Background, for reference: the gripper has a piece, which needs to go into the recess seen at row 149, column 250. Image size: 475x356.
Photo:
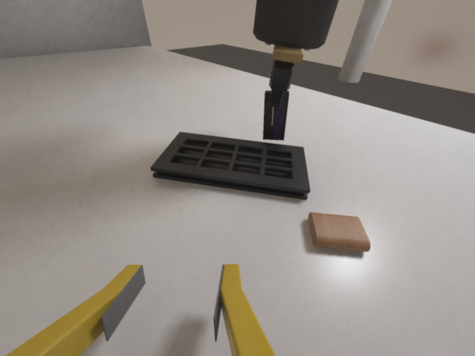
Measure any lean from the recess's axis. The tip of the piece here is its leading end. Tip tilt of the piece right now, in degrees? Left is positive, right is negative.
-5°
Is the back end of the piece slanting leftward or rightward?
It slants leftward.
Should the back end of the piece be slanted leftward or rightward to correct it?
It should be slanted rightward.
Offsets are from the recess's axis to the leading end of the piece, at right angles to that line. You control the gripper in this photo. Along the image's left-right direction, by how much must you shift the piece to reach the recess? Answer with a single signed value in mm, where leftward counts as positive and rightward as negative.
+24 mm
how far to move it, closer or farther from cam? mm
closer, 28 mm
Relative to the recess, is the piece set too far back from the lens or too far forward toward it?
Too far back from the lens, 28 mm.
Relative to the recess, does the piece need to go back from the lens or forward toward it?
Forward toward the lens, 28 mm.
